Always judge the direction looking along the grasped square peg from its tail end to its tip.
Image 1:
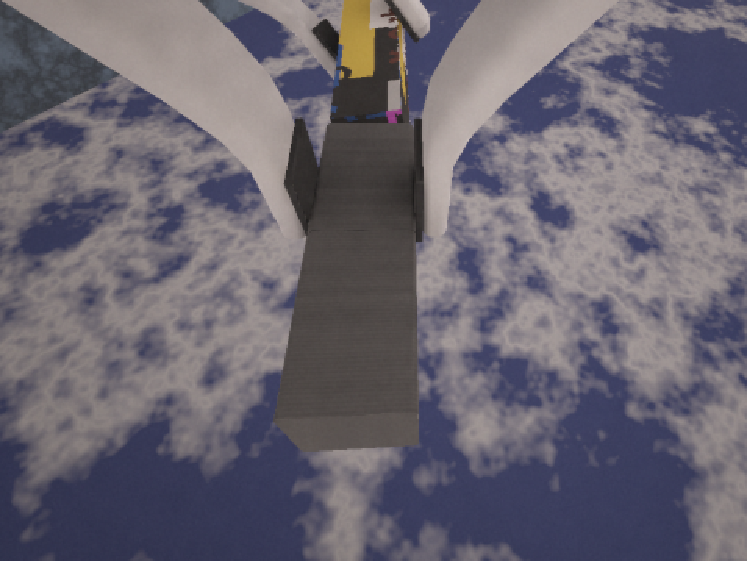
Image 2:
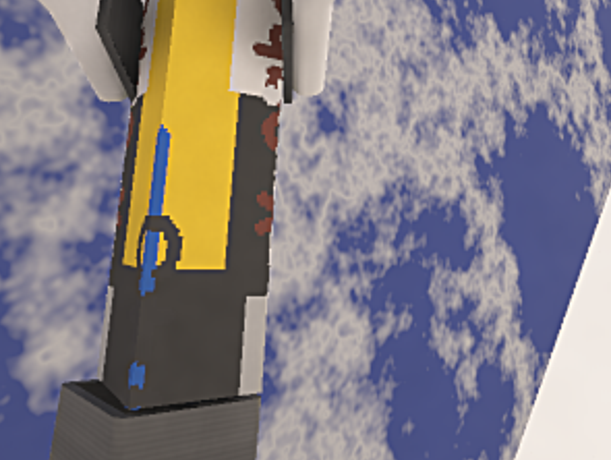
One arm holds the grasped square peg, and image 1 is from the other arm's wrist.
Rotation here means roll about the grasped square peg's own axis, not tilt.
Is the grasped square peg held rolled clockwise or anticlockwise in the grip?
anticlockwise
